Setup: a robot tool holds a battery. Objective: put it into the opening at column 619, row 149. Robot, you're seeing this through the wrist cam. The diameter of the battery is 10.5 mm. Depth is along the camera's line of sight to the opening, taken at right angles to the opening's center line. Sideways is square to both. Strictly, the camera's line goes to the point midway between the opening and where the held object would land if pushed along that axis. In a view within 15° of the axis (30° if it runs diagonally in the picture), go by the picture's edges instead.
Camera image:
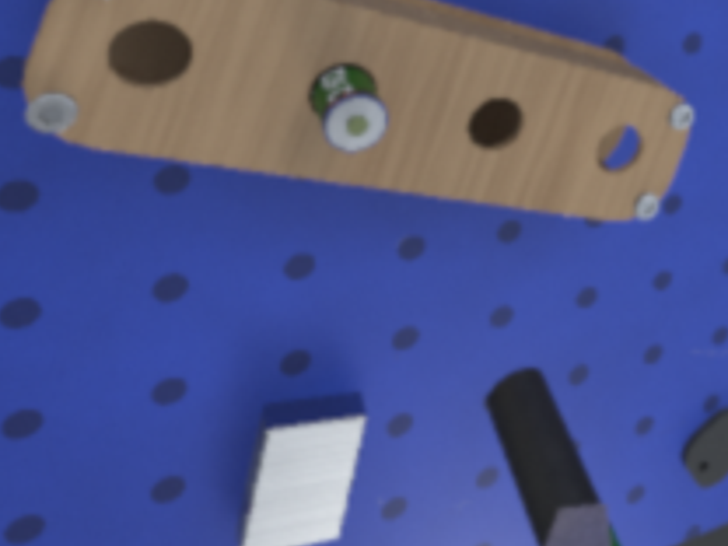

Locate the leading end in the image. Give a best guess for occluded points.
[514, 389]
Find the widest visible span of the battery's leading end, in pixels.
64 px
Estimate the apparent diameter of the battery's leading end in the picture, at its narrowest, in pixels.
33 px
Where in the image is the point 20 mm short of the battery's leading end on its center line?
[558, 496]
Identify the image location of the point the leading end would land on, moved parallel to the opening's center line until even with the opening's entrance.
[455, 271]
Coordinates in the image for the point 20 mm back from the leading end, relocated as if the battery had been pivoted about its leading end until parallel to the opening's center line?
[557, 474]
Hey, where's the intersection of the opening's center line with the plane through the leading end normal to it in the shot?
[707, 229]
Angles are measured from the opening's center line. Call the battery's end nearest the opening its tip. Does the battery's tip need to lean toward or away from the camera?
It needs to lean away from the camera.
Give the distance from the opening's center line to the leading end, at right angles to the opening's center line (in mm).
43.4 mm
